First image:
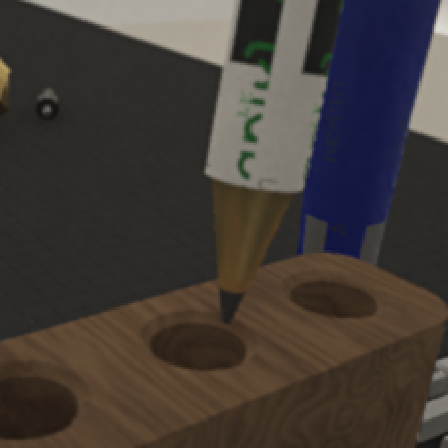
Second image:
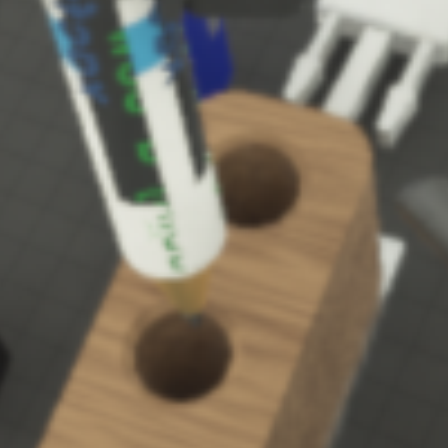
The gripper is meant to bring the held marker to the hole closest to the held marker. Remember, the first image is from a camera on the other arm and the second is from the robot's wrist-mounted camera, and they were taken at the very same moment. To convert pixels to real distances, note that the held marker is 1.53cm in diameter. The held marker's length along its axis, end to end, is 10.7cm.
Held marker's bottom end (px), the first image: [226, 322]
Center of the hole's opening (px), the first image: [198, 338]
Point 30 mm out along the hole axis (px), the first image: [213, 160]
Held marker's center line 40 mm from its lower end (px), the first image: [275, 71]
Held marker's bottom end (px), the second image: [196, 323]
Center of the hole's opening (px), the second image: [180, 351]
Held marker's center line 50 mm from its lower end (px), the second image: [141, 116]
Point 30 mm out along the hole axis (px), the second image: [146, 274]
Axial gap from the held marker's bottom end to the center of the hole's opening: 2 mm
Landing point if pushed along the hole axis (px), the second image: [198, 328]
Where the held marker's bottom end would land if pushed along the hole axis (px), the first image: [224, 334]
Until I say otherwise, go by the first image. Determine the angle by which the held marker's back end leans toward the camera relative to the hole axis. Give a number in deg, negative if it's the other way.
-9.4
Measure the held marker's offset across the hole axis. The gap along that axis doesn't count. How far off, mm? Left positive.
-4 mm
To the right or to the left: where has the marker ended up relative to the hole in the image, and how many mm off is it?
To the right, 4 mm
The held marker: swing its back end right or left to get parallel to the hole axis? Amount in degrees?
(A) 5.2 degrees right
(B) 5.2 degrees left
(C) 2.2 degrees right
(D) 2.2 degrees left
B
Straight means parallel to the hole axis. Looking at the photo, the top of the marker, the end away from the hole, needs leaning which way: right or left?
left
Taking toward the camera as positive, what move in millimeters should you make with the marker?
2 mm
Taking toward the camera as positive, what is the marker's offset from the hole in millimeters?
-2 mm
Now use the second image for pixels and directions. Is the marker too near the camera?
No
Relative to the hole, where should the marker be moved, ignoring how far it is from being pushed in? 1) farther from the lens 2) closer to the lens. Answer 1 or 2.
2
